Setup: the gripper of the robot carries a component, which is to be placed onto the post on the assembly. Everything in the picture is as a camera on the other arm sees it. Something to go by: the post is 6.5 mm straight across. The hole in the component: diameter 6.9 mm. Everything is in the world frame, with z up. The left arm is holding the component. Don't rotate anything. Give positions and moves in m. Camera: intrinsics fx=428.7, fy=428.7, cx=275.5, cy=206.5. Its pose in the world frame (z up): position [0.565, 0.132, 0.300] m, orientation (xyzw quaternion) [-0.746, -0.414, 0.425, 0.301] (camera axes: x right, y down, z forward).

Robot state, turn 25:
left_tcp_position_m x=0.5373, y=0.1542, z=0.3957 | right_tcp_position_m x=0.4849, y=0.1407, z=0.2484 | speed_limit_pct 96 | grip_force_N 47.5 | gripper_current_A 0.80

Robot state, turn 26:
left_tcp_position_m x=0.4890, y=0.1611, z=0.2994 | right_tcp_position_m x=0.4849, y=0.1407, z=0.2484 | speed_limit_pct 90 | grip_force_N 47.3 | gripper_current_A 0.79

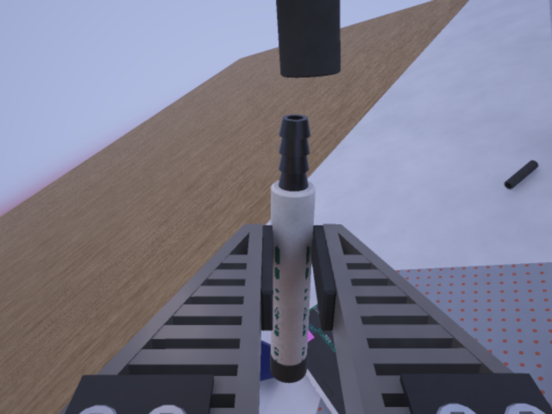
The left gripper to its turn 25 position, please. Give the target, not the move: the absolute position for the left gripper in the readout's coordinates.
x=0.5373, y=0.1542, z=0.3957
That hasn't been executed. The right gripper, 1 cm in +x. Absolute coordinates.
x=0.4949, y=0.1407, z=0.2484
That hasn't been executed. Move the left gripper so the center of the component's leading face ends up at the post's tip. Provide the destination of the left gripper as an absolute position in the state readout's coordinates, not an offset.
x=0.4828, y=0.1571, z=0.2916
